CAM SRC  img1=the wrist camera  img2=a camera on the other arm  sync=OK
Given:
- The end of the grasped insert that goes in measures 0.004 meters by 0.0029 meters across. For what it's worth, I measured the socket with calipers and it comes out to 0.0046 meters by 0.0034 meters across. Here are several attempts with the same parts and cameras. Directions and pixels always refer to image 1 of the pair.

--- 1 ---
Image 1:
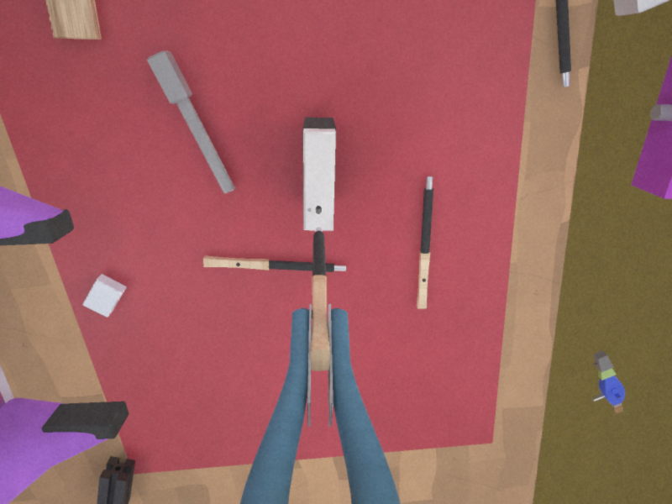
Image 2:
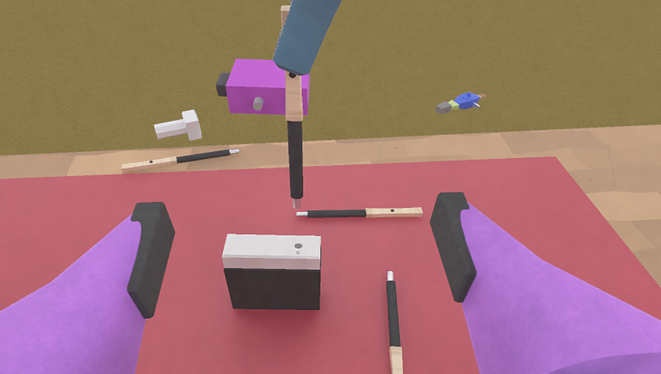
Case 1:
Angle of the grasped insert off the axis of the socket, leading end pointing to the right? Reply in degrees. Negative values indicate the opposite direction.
0
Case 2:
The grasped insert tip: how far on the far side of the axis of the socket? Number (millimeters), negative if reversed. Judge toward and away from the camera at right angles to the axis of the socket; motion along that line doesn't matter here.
0
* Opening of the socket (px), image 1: (318,209)
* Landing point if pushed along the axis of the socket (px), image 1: (318,209)

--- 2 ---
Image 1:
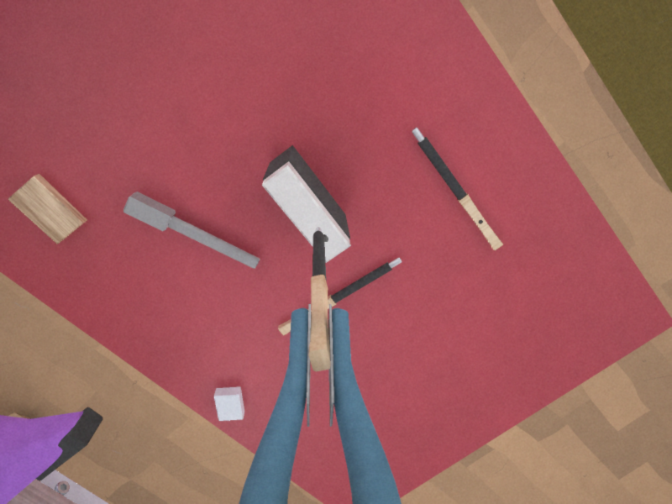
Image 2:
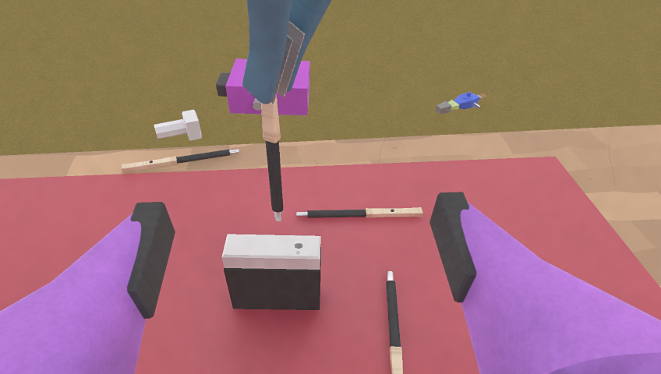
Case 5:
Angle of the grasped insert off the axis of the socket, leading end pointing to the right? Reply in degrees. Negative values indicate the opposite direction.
0
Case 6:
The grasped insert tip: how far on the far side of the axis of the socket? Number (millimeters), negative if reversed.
-10
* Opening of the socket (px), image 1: (324,238)
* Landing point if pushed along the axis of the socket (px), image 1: (318,218)

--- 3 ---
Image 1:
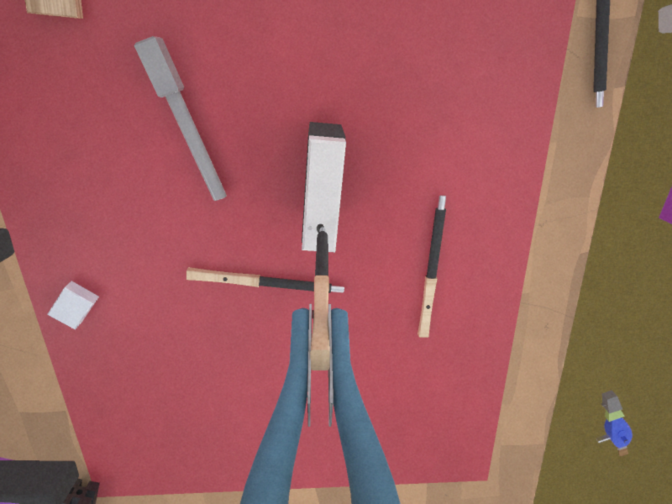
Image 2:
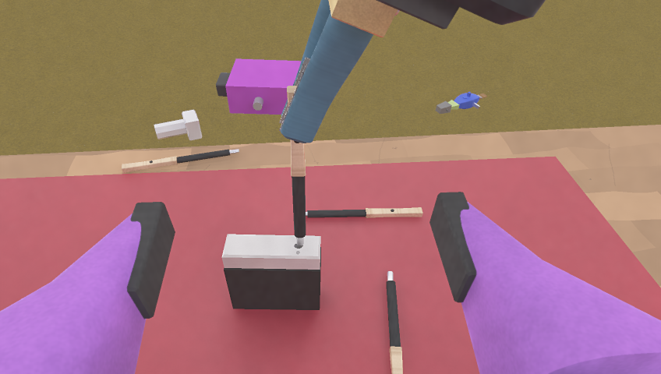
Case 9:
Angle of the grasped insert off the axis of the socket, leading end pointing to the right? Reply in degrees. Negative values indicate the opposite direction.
1
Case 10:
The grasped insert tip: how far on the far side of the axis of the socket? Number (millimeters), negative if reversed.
1
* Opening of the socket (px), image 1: (320,228)
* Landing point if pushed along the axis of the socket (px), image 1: (322,230)

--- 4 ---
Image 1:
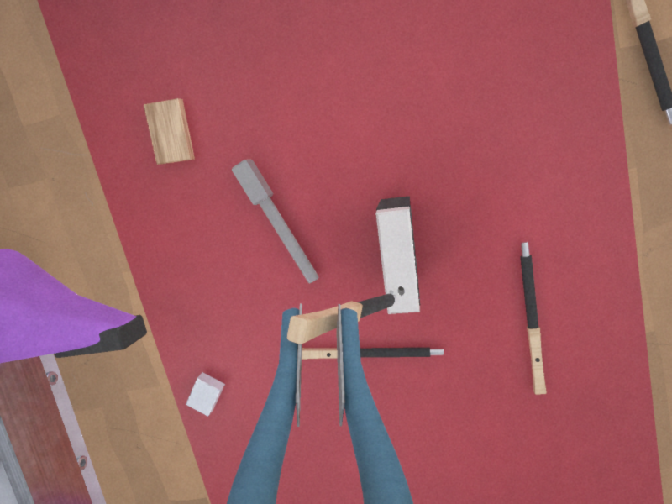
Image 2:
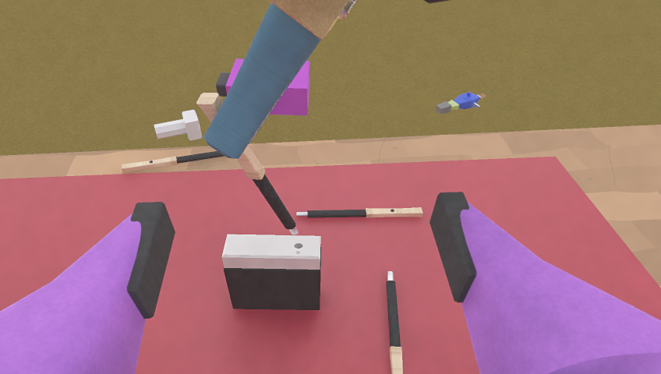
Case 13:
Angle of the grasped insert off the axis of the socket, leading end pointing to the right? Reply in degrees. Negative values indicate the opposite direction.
15
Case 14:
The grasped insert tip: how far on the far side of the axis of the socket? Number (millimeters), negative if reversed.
-1
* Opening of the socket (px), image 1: (401,291)
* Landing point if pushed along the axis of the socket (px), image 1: (394,289)

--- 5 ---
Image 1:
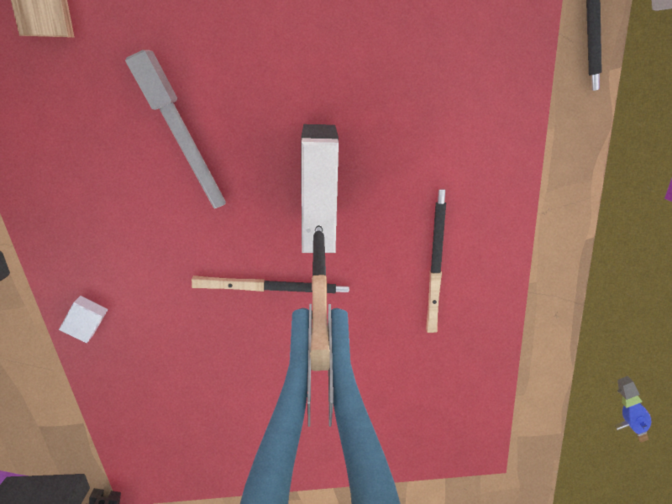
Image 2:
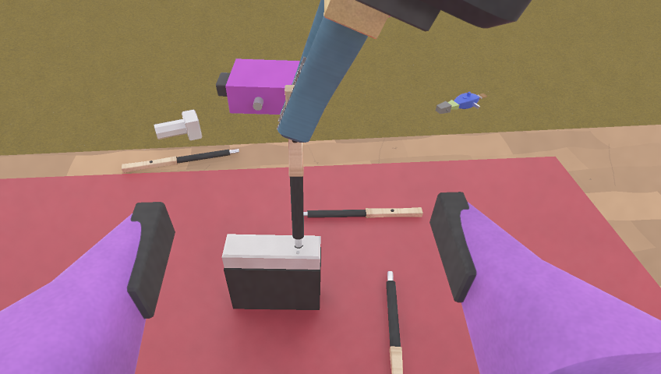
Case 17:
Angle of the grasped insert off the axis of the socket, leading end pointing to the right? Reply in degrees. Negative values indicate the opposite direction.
0
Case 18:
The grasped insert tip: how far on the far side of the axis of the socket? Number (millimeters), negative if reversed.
0
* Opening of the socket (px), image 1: (318,230)
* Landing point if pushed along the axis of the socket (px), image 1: (318,230)
